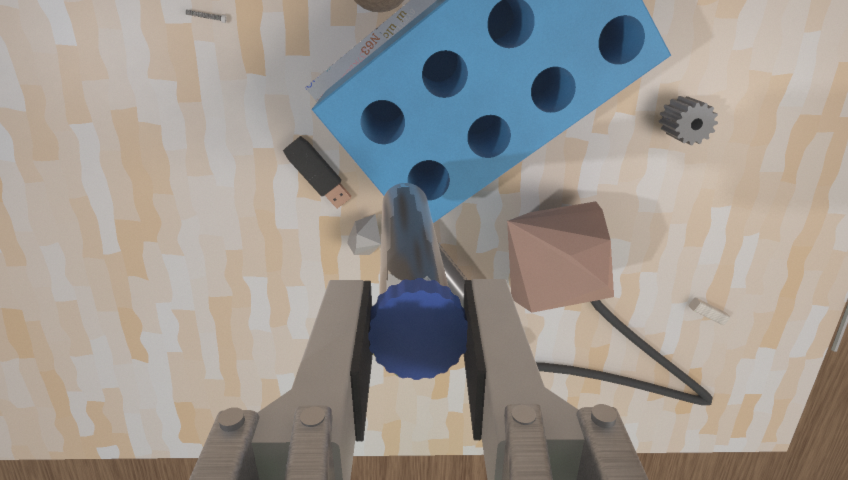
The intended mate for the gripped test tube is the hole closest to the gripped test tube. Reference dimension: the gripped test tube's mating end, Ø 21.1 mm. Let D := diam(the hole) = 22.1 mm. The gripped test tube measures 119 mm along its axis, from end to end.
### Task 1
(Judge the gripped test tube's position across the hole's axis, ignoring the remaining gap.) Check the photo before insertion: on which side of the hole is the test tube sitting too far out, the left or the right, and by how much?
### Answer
The left, 12 mm

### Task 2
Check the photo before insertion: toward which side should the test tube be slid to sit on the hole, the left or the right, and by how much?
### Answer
The right, 12 mm

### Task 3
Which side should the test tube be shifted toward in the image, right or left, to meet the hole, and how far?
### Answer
Right, 12 mm

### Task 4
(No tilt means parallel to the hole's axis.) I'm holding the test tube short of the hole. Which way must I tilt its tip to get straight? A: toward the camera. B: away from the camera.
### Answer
A

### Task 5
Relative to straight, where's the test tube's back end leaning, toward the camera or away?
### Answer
It's leaning toward the camera.

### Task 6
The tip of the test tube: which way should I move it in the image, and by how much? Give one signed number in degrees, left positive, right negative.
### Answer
-2°
